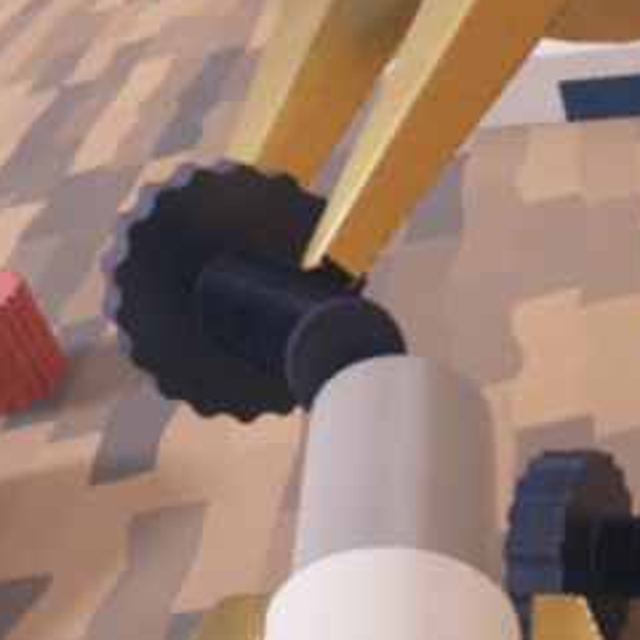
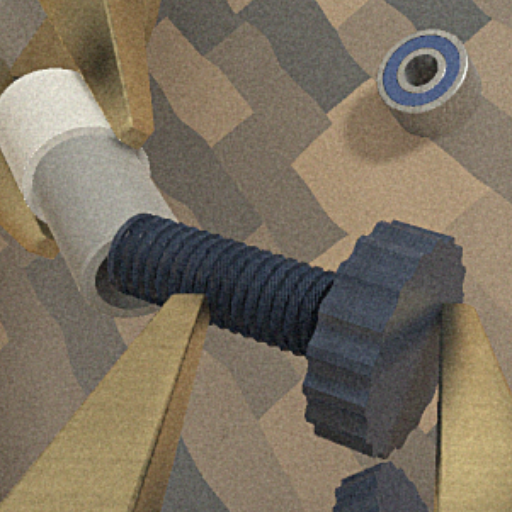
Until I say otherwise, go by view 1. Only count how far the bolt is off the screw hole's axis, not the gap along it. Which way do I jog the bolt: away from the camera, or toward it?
away

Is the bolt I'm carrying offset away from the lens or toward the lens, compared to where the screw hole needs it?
It's offset toward the lens.

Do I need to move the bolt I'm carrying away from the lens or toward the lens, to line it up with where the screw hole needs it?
I need to move it away from the lens.

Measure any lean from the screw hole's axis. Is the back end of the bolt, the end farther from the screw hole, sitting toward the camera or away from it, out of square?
Away from it

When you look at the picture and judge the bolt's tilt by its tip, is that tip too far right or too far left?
The tip is too far right.

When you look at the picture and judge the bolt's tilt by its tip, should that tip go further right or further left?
The tip should go further left.

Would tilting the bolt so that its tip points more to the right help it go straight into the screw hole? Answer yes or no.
no

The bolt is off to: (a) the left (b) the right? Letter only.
a

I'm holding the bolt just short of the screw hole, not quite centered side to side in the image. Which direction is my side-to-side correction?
Rightward.
